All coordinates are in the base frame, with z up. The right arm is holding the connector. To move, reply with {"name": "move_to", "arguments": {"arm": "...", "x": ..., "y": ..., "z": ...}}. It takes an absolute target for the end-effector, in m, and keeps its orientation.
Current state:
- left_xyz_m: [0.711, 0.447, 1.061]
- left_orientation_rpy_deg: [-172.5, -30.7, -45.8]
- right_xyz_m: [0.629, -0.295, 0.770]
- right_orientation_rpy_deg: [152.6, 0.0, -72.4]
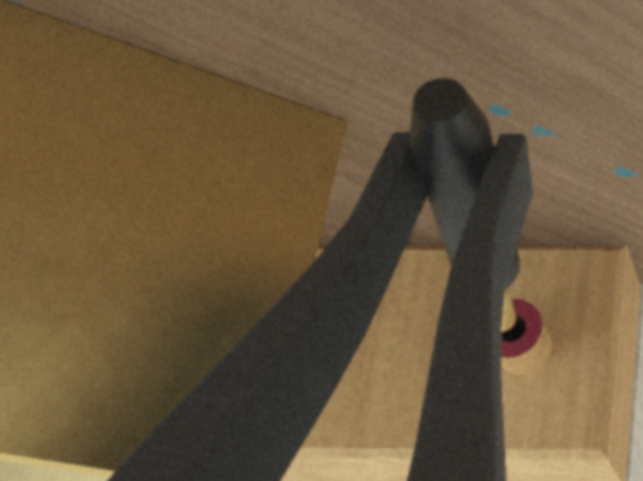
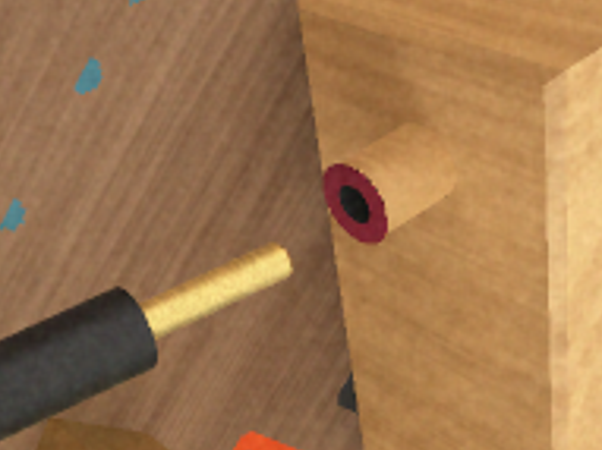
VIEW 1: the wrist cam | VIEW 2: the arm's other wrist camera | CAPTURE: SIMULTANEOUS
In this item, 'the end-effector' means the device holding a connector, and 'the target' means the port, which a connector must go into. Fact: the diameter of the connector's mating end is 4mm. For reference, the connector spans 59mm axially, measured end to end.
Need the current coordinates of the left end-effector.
[0.711, 0.447, 1.061]
